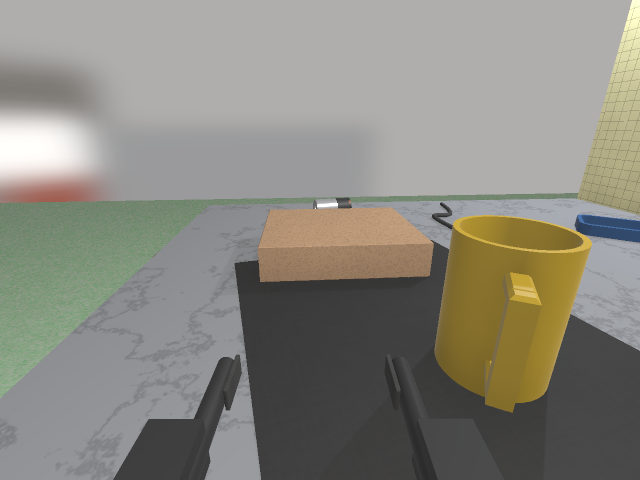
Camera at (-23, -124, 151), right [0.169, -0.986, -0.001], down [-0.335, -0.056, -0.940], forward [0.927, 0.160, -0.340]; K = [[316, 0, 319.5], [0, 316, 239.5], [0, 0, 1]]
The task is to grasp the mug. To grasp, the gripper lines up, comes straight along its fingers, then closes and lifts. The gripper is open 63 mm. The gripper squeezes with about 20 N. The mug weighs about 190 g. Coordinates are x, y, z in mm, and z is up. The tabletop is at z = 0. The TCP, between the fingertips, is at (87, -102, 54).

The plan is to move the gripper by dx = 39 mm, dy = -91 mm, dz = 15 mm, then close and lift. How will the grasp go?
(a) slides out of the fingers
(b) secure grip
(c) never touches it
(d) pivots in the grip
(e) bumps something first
b

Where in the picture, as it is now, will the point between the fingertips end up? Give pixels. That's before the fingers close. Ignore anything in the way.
(508, 304)

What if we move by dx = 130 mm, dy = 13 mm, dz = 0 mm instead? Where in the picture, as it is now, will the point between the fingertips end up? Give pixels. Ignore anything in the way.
(327, 251)

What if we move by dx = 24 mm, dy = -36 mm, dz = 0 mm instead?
(394, 337)

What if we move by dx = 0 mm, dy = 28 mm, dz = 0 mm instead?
(252, 356)

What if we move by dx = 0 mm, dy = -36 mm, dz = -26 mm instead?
(393, 420)

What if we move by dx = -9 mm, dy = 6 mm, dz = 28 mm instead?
(293, 319)

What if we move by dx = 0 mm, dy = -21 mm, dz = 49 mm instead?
(367, 264)

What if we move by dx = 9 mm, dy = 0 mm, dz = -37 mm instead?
(317, 409)

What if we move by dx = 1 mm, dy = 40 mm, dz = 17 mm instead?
(224, 320)
